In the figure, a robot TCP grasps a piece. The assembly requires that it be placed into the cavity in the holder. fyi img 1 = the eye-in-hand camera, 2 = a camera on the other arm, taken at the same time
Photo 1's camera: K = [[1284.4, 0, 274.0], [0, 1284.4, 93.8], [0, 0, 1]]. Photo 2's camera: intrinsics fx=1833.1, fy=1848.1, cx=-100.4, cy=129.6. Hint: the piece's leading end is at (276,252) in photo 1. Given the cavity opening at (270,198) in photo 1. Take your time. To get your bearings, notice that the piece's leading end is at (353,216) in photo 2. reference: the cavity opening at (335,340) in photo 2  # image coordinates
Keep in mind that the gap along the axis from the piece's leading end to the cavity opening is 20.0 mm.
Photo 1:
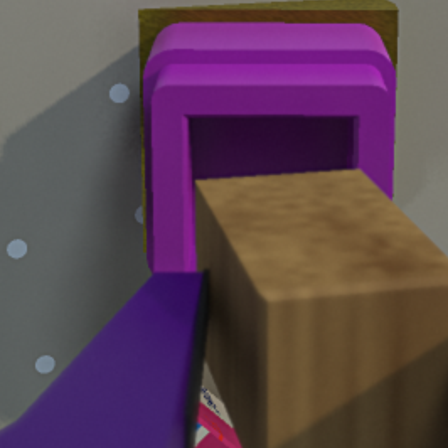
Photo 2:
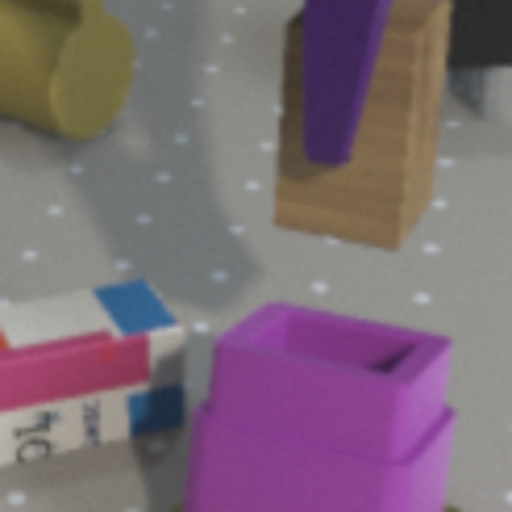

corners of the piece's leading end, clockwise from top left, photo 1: (200,184), (352,173), (349,317), (201,331)
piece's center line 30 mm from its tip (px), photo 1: (352,367)
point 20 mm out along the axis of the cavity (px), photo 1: (272,257)
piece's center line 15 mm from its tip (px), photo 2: (360,125)
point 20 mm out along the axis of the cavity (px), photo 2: (350,215)
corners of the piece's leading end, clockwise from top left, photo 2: (315,184), (426,205), (394,251), (278,227)
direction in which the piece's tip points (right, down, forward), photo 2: [0.02, 0.92, 0.38]
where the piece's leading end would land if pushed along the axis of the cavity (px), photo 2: (337,341)
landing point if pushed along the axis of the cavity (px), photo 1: (274,194)

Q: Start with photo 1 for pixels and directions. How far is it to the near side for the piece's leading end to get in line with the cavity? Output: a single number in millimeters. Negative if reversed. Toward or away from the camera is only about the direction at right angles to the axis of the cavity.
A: -0.5

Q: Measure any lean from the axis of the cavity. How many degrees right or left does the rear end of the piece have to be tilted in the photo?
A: 13° left.

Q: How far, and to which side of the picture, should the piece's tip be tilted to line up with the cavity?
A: 13° to the right

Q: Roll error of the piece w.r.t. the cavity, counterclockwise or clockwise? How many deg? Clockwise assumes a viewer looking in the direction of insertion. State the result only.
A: 0°

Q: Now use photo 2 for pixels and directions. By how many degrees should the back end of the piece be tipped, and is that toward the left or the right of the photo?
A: 2°, toward the right.
